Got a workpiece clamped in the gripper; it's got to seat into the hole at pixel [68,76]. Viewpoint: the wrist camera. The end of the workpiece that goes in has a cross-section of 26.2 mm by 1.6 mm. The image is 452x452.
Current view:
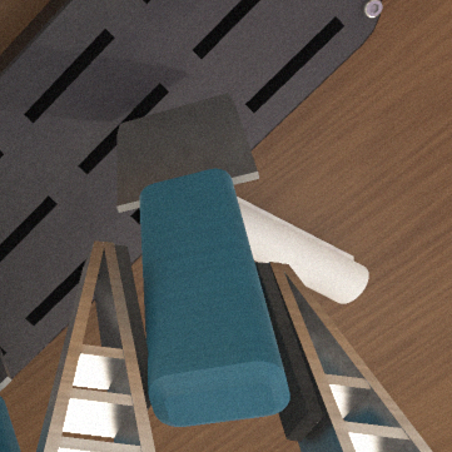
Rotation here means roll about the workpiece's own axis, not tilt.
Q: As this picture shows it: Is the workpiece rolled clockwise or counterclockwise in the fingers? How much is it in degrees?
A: counterclockwise, 30°

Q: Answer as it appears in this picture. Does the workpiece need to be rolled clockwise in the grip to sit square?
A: yes
